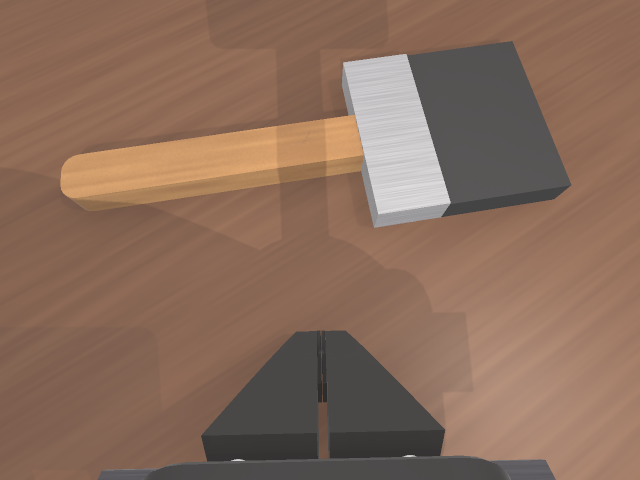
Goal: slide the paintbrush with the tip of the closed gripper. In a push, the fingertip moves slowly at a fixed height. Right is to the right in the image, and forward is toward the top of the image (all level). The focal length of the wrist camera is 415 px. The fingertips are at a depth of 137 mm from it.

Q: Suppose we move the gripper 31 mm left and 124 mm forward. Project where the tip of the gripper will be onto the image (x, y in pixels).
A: (249, 44)

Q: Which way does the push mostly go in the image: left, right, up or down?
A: up

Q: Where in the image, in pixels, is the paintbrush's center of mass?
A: (370, 141)

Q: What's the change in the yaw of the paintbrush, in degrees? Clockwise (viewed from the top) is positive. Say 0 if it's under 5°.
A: 42
